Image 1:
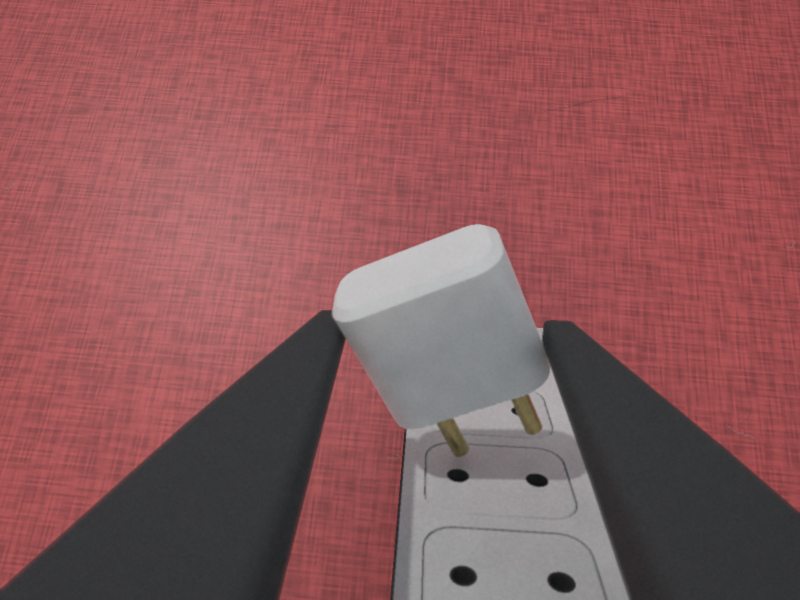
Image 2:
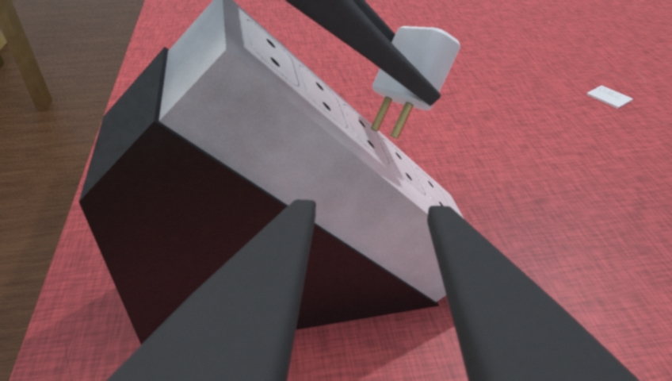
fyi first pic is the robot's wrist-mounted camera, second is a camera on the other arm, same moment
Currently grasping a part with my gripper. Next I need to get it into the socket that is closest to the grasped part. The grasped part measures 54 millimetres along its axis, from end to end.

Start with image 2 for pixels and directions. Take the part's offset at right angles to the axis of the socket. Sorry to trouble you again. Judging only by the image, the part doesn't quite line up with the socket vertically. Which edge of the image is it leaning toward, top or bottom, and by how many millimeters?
Bottom, 6 mm
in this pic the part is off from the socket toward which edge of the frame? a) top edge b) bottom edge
b
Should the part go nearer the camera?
Yes
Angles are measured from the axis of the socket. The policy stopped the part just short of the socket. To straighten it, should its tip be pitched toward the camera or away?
Its tip should be pitched away from the camera.
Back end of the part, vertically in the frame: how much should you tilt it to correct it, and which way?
25°, down
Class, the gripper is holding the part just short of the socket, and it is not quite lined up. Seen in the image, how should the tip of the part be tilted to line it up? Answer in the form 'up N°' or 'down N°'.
up 25°
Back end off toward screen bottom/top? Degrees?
Toward screen top, 25°
